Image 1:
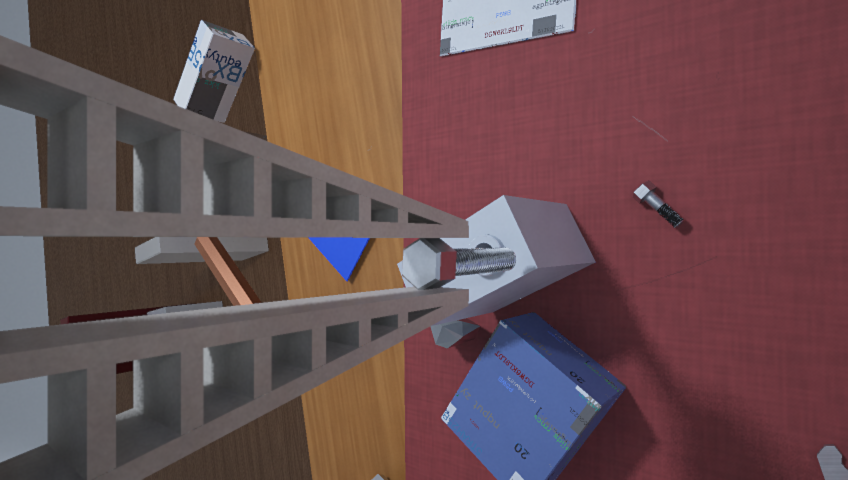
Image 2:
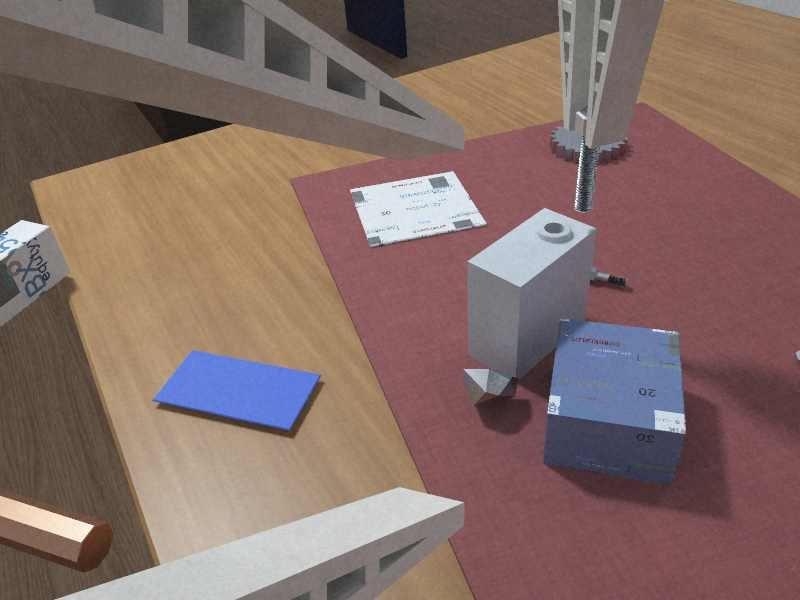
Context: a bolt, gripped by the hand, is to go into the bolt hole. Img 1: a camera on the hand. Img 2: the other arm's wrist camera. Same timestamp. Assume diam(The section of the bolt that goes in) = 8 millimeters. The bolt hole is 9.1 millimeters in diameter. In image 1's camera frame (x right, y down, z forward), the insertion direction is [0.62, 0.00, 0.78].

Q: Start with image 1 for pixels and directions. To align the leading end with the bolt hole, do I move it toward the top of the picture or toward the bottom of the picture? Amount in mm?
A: up, 1.8 mm

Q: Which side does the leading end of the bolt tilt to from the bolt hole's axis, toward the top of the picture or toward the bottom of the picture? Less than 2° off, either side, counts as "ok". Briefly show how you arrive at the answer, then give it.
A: Leading end at (506, 259)
30 mm back along its center line: (454, 262)
If it were straight, that would be at (453, 262)
The difference has a component of 0.3 px toward the top of the picture
At about 3.54 px/mm, that's 0.3 / 3.54 = 0.1 mm
Its rear end leans asin(0.1 / 30) = 0° that way
So: ok

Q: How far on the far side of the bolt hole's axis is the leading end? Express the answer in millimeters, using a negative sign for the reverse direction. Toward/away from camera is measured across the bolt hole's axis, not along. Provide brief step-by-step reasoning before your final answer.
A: Image 1: leading end at (506, 259), bolt hole at (483, 255)
Image 2: leading end at (583, 208), bolt hole at (554, 228)
Let g be the gap along the axis, d the offset away from image 1's camera, and s the offset downward in image 1
s ≈ 1.8 mm
In image 1 it looks -7.3 mm out along the axis: 0.53 g + 0.85 d - 0.01 s = -7.3
In image 2 it looks 9.5 mm out along the axis: 0.84 g - 0.31 d - 0.45 s = 9.5
Solving: g = 7.4 mm, d = -13.2 mm
So: -13.2
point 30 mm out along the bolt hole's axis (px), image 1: (432, 257)
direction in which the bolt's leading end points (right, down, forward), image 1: [0.62, 0.00, 0.78]
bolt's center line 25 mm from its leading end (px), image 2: (588, 158)
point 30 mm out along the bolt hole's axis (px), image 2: (559, 168)
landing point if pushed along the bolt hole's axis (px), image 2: (581, 222)
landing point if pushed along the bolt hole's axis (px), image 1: (516, 258)

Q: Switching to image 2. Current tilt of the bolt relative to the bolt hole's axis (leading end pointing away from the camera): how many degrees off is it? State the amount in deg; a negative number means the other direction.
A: 0

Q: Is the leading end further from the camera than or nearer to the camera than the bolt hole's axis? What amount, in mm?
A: further, 6.2 mm
